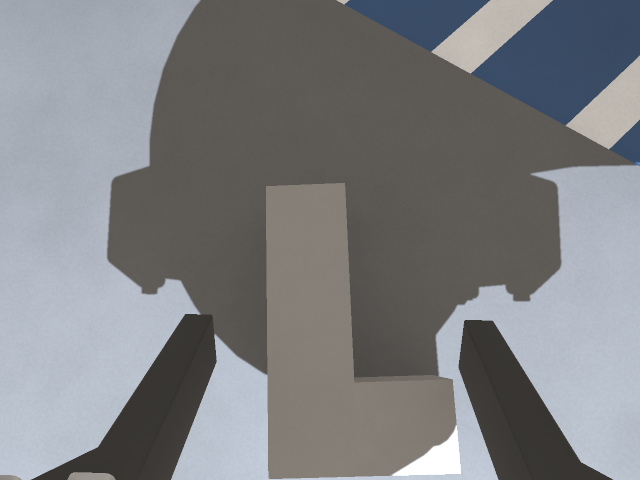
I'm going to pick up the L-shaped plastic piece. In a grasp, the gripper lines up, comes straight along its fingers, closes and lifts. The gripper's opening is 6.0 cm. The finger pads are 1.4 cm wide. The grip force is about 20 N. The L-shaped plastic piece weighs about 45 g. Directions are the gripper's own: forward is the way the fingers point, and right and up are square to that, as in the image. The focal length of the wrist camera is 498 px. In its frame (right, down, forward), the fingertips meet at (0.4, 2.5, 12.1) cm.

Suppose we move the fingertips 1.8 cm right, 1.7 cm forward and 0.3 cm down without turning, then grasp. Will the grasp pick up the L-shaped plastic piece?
No.
